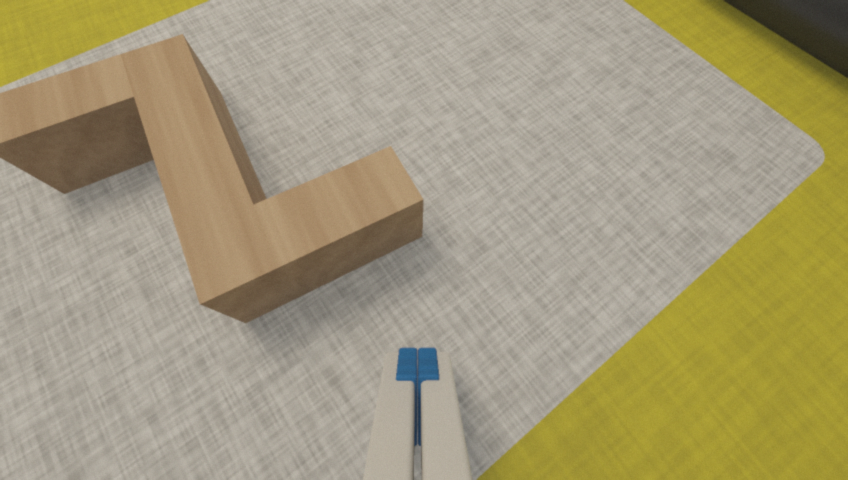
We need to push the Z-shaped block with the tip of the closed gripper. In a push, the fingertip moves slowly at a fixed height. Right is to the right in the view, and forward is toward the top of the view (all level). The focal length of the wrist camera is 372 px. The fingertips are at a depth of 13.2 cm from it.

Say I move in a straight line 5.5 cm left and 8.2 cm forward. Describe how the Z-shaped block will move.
It slides, and turns counterclockwise by about 15° (seen from above).

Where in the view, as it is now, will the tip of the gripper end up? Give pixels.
(293, 178)

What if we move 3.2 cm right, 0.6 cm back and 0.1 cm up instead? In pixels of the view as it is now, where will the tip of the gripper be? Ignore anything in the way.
(509, 395)
